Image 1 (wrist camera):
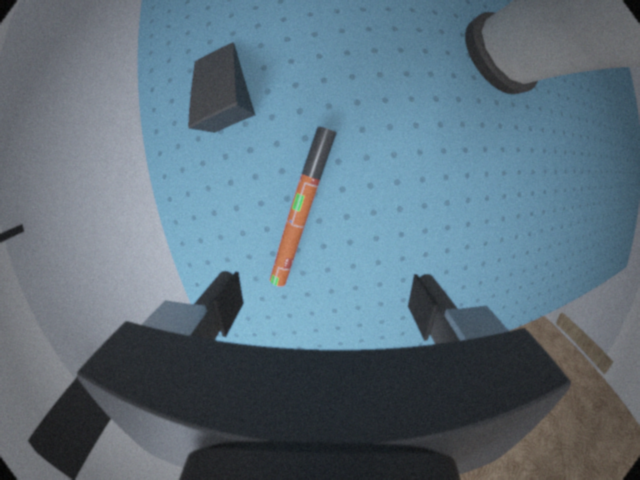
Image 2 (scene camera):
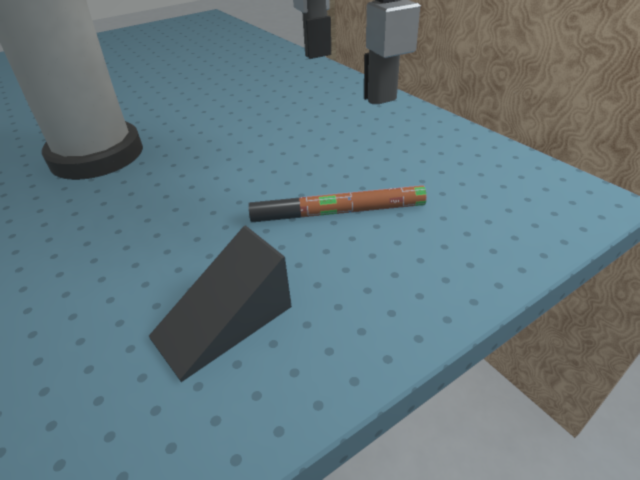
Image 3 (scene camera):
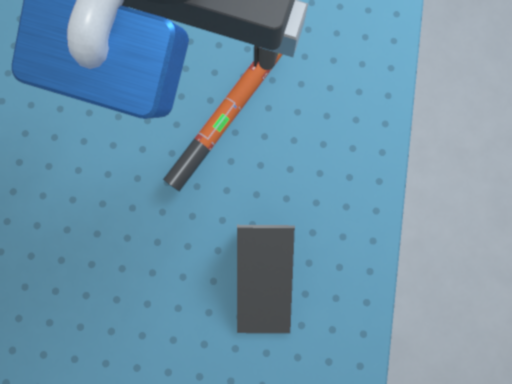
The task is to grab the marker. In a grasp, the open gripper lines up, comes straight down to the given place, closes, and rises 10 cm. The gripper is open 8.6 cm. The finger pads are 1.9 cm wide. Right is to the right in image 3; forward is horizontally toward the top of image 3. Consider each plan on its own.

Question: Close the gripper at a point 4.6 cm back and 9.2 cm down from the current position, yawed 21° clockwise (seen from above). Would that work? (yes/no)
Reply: yes

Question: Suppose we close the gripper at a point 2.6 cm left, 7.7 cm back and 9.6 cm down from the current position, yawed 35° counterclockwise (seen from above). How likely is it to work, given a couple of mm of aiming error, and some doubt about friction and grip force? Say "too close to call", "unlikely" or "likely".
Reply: unlikely

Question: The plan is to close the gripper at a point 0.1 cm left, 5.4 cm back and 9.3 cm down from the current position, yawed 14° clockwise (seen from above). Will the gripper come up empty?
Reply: No
